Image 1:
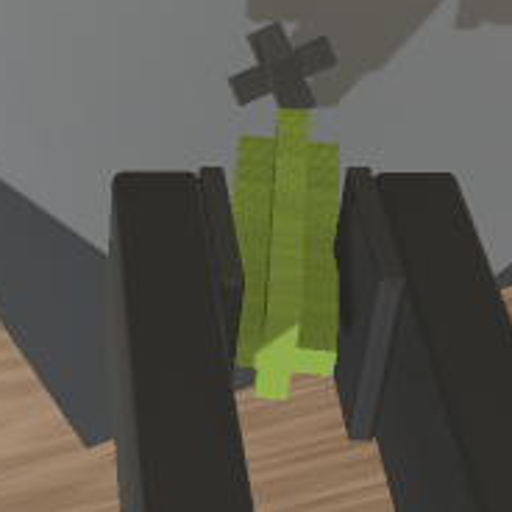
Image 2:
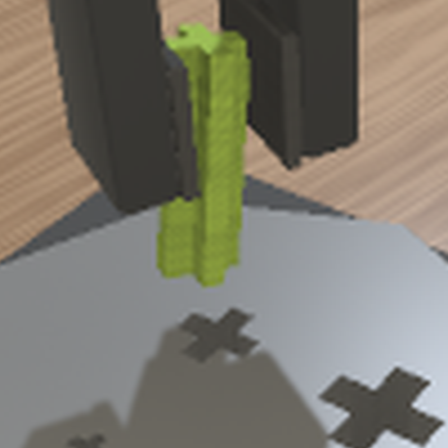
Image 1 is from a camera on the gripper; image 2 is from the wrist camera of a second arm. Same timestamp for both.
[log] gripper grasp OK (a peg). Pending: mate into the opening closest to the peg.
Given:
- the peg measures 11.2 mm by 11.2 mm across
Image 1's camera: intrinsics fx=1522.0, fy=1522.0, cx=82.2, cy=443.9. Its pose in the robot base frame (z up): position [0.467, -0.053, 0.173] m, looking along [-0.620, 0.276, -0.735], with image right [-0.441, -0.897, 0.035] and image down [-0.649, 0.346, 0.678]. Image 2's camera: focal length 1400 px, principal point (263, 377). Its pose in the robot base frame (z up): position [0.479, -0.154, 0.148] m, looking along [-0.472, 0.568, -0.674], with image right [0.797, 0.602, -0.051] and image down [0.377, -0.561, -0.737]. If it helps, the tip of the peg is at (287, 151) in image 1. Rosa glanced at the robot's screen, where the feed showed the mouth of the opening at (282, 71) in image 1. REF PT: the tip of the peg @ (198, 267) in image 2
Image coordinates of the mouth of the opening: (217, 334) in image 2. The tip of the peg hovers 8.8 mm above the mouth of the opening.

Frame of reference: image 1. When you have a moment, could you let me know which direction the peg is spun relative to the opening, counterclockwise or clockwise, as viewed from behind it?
Clockwise
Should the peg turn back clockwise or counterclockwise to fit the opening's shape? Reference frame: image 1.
counterclockwise
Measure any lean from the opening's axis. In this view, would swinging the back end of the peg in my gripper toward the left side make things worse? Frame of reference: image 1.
Yes
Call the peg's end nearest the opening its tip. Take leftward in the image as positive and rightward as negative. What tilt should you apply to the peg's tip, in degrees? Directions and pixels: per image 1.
10°
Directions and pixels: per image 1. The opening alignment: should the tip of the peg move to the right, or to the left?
Right
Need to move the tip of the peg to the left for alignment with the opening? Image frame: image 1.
No
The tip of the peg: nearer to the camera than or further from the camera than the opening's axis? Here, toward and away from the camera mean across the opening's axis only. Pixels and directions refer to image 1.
Further
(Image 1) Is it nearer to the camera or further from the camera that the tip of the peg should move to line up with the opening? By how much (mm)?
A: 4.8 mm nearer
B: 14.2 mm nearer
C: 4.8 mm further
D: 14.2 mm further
A
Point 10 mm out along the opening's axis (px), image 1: (294, 116)
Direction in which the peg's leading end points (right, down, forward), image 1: [0.12, -0.73, 0.67]
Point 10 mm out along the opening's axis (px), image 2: (212, 279)
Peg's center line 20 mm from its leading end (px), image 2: (202, 136)
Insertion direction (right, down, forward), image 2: [0.05, 0.74, 0.67]
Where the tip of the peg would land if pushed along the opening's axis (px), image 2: (203, 314)
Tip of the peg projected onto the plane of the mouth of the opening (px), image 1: (277, 110)
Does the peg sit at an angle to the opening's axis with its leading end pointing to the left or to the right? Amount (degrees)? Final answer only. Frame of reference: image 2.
7° left
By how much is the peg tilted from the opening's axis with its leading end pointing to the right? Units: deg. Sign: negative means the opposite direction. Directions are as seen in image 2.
-7
